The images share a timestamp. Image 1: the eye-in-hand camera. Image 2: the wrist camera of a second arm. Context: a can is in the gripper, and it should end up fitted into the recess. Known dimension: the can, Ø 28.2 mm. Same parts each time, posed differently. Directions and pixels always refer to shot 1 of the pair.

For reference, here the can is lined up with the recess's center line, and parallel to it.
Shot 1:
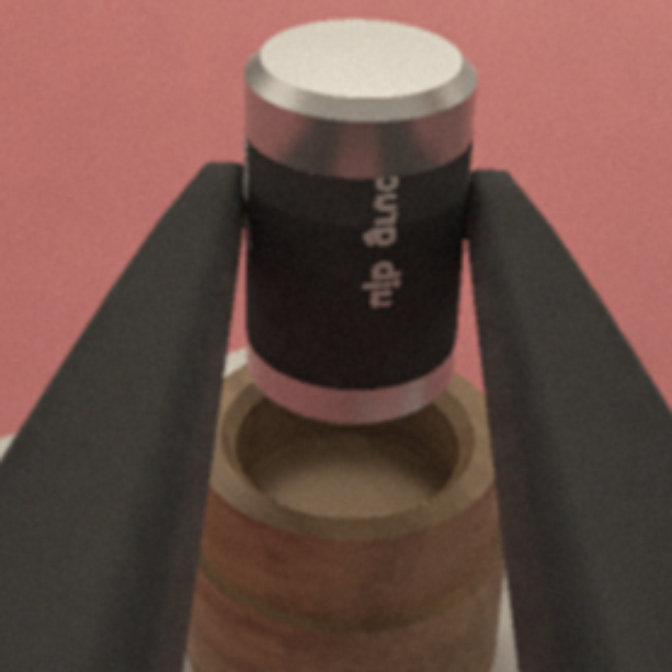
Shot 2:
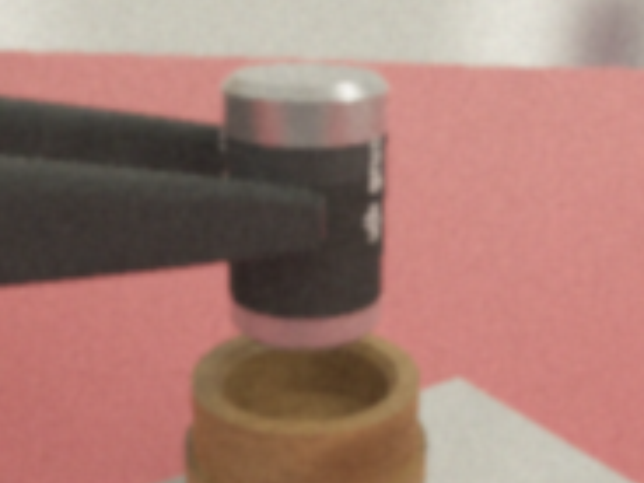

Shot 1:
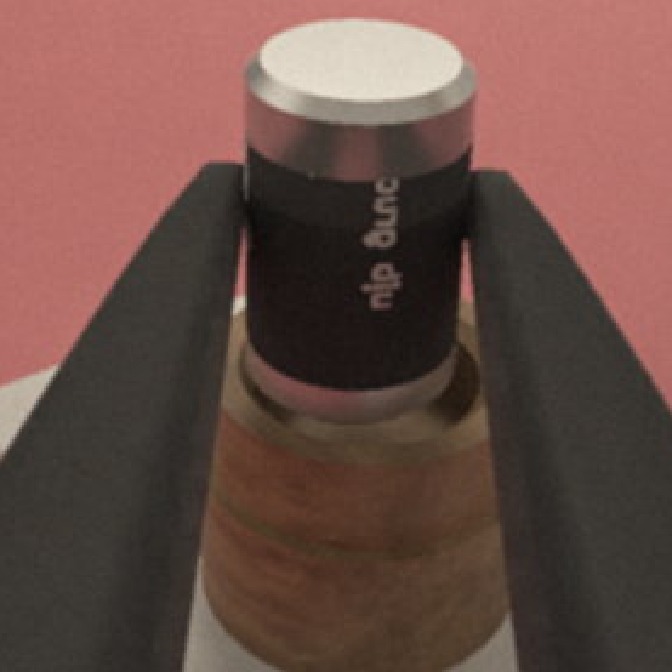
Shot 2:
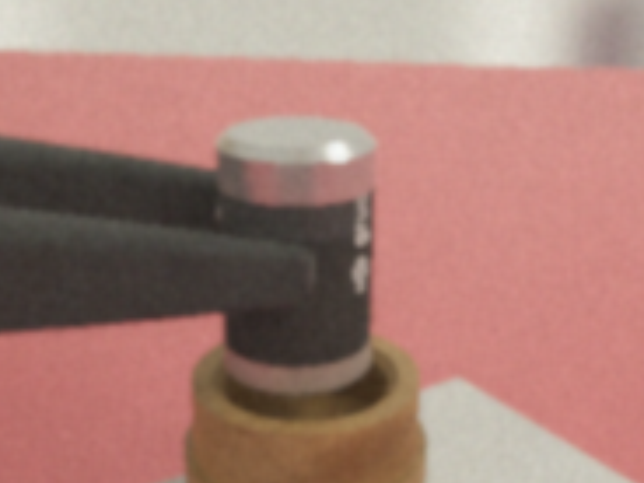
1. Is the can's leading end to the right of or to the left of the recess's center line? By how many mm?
2.3 mm left
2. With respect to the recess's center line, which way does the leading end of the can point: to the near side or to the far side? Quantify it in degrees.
0°
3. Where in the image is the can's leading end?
(350, 368)
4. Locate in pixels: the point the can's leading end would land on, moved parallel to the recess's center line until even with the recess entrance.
(349, 369)

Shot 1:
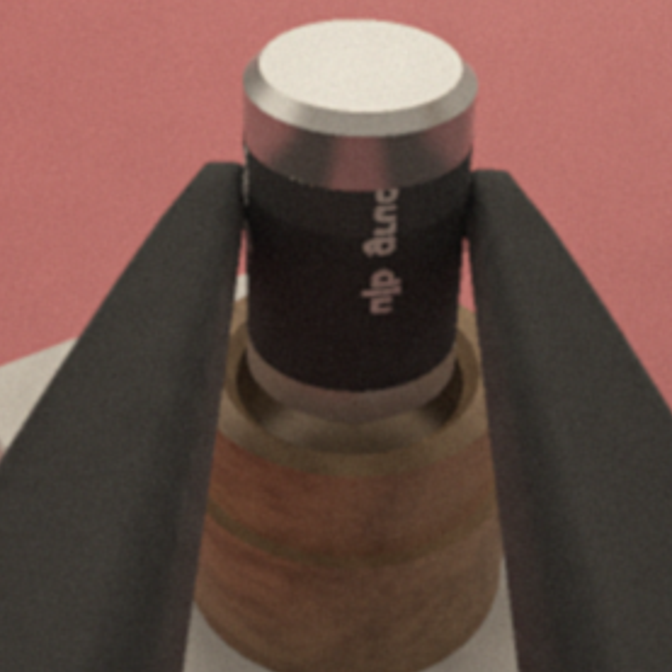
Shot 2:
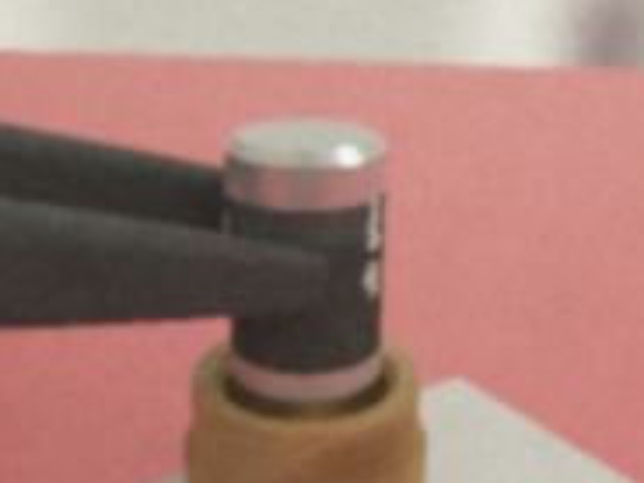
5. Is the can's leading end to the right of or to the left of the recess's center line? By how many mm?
0.1 mm right
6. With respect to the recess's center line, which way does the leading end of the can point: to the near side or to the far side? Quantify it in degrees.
0°
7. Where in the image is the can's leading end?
(350, 363)
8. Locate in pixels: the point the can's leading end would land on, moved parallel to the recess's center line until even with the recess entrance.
(350, 364)

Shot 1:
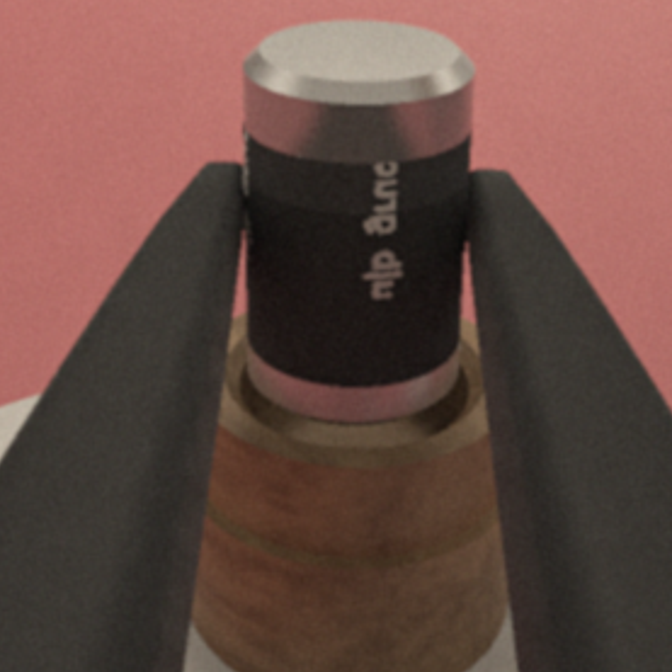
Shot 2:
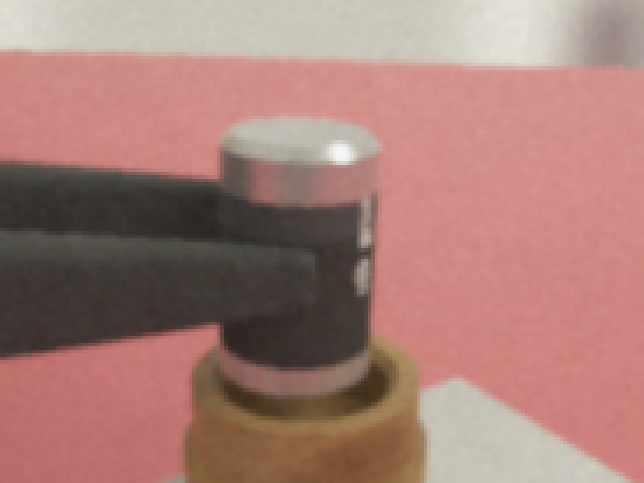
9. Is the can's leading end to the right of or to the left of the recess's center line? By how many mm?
0.3 mm left
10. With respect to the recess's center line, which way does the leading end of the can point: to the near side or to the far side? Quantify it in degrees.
2° to the near side
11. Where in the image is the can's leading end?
(352, 376)
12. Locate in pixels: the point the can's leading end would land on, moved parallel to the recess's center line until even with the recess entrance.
(352, 379)

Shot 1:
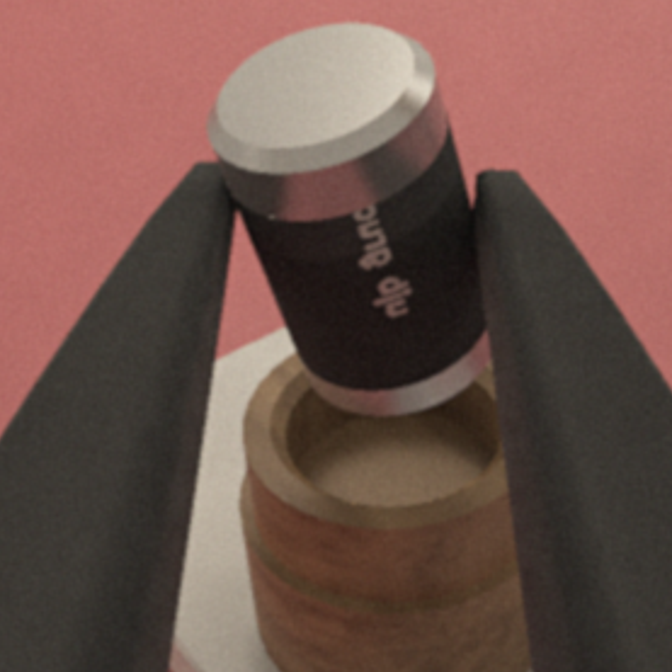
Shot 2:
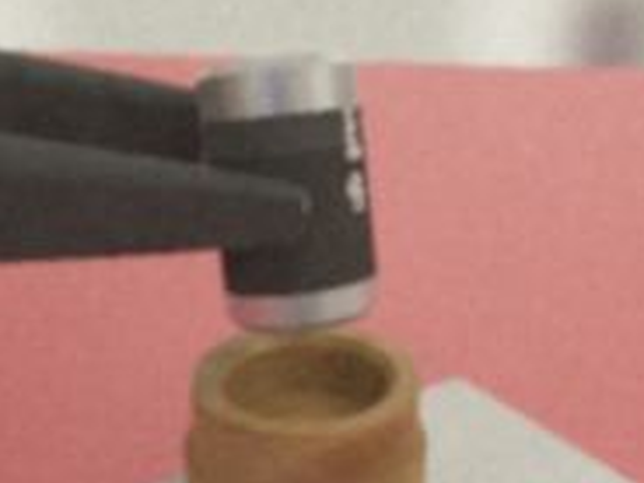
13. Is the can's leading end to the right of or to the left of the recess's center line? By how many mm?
2.3 mm right
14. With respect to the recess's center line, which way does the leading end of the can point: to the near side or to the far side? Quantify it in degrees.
7° to the far side
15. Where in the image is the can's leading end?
(404, 346)
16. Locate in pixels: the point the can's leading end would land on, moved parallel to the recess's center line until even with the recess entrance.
(408, 415)

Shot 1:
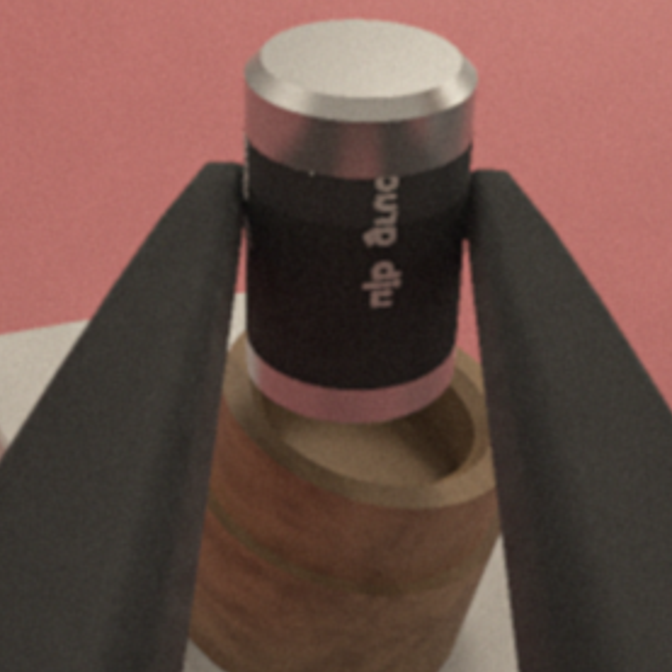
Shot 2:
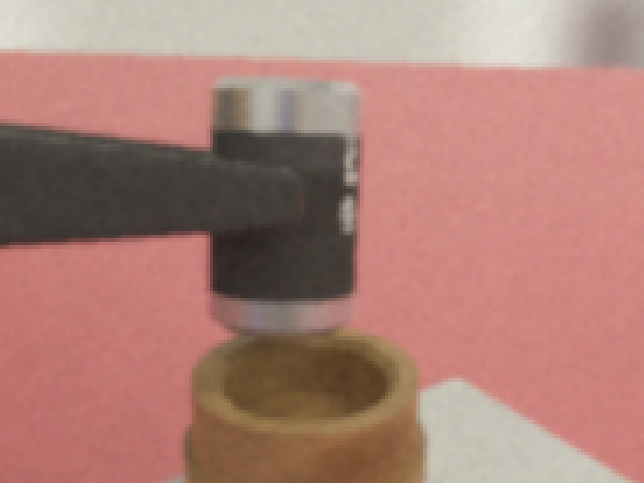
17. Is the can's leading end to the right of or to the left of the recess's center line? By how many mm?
4.2 mm left
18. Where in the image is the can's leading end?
(350, 369)
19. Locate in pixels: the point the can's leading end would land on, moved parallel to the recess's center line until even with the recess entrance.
(336, 413)
